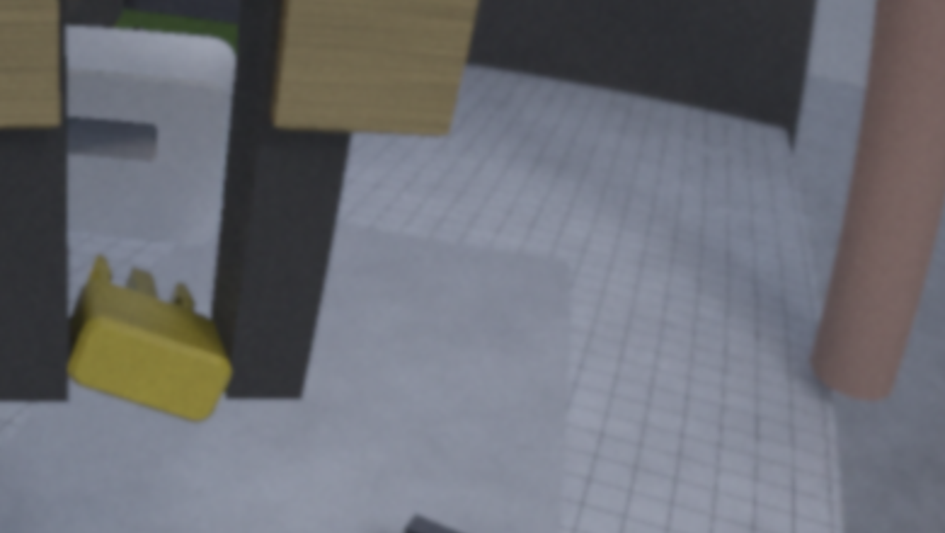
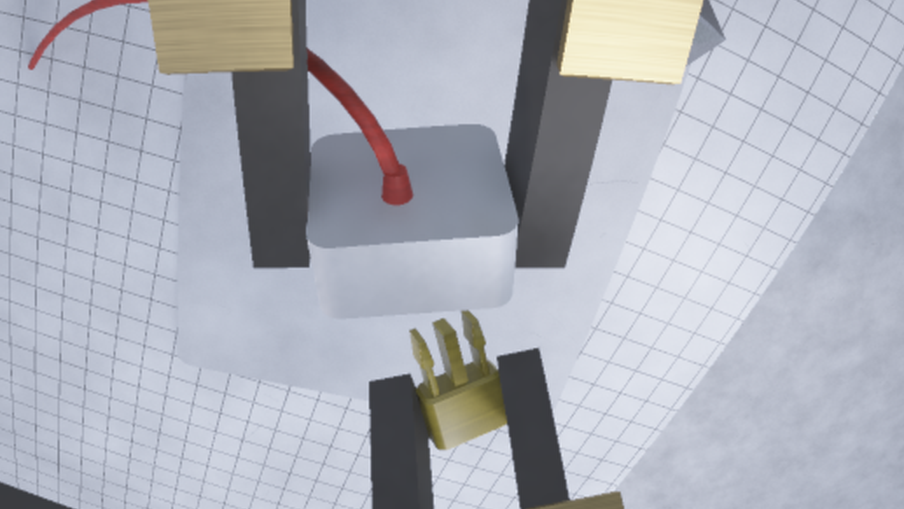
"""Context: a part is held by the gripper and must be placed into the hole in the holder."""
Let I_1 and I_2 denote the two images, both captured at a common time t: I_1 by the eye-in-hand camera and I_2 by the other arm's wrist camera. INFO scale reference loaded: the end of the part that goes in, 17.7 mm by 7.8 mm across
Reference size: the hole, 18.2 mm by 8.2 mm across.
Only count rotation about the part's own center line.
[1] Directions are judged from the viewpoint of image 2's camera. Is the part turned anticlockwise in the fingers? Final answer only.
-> yes
